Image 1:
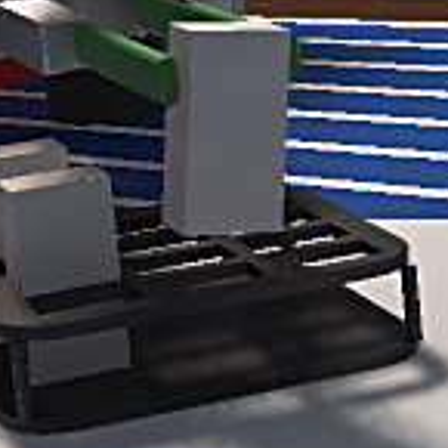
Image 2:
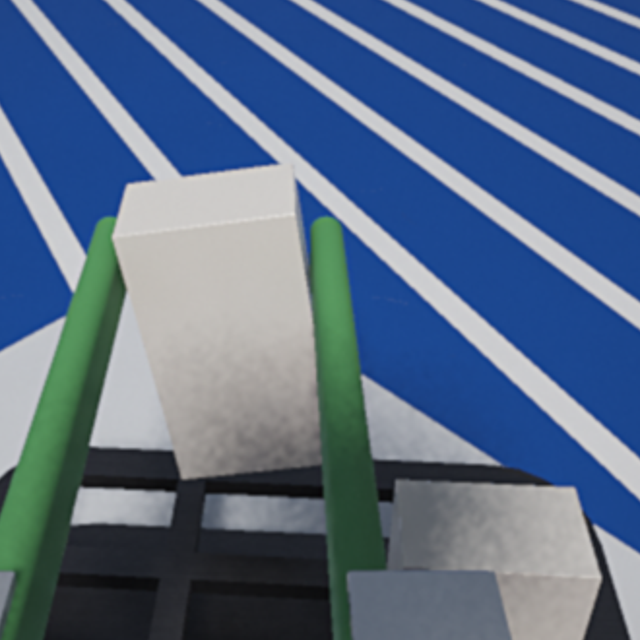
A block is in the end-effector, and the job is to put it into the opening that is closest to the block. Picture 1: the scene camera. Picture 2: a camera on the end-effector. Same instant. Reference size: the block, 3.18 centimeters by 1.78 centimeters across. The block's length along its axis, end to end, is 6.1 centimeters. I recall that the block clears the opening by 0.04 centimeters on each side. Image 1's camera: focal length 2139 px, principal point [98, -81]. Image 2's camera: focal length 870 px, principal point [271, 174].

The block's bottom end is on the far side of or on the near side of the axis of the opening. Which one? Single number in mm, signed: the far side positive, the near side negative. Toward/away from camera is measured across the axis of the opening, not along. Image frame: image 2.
+7
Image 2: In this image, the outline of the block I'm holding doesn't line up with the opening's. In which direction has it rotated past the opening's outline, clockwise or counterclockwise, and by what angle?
Counterclockwise, 3°.
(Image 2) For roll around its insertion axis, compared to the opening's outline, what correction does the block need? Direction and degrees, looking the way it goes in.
Clockwise 3°
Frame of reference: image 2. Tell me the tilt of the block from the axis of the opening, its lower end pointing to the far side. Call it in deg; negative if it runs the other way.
-1
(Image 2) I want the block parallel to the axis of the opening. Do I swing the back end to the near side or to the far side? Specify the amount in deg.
Near side, 1°
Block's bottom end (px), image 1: [221, 227]
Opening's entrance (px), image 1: [207, 277]
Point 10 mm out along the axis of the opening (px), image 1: [204, 245]
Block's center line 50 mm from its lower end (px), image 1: [228, 63]
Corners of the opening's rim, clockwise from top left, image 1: [147, 279], [246, 260], [268, 274], [166, 294]
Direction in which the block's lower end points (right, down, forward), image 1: [-0.03, 1.00, 0.07]
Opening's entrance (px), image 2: [274, 518]
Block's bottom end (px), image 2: [258, 438]
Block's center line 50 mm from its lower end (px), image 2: [217, 248]
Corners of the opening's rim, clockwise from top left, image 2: [205, 480], [349, 487], [350, 560], [194, 552]
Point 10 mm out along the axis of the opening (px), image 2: [274, 487]
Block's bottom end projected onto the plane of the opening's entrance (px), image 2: [259, 490]
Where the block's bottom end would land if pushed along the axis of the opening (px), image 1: [227, 280]
